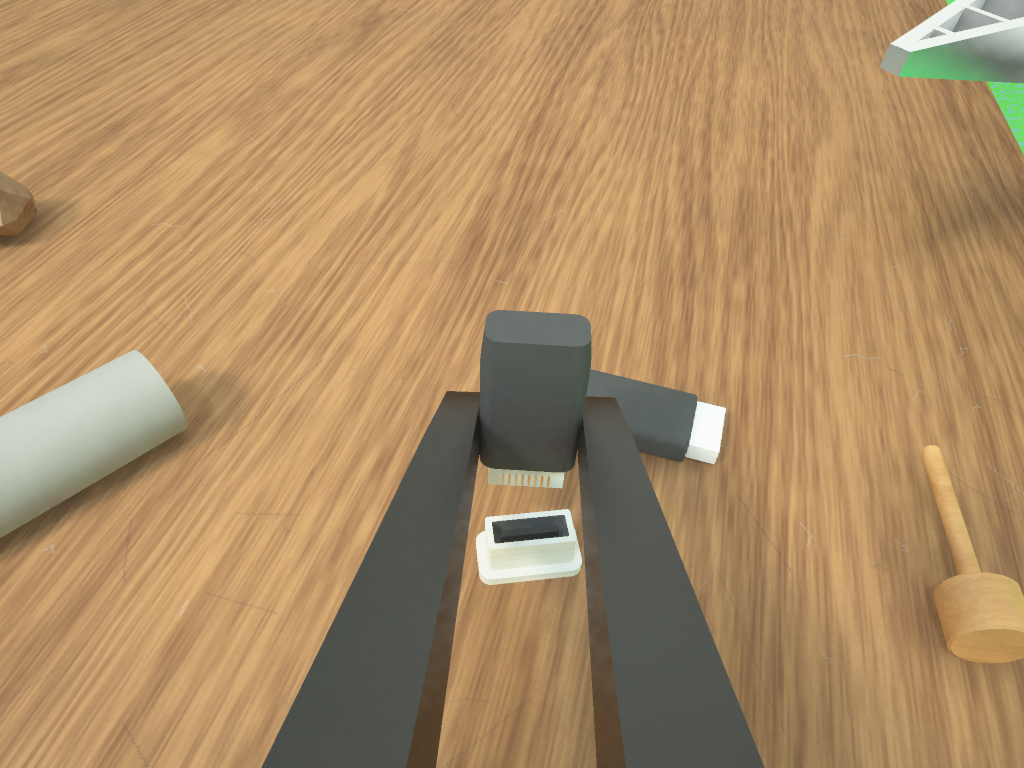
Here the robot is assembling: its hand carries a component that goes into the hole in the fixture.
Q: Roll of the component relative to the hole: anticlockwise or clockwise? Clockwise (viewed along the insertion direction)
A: clockwise

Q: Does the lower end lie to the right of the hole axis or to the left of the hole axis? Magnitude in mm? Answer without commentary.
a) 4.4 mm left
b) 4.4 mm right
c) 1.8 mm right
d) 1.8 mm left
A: d

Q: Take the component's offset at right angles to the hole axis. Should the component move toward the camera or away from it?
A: toward

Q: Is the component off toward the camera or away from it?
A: away

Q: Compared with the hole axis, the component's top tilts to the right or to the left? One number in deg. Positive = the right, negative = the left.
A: 1

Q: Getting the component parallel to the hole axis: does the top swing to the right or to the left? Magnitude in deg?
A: 1° left
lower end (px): [525, 477]
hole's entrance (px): [530, 528]
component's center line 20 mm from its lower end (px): [531, 411]
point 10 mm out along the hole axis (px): [532, 500]
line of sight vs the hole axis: 33°
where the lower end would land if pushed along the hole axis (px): [523, 504]
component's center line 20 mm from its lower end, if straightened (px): [529, 411]
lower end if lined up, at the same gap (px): [532, 502]
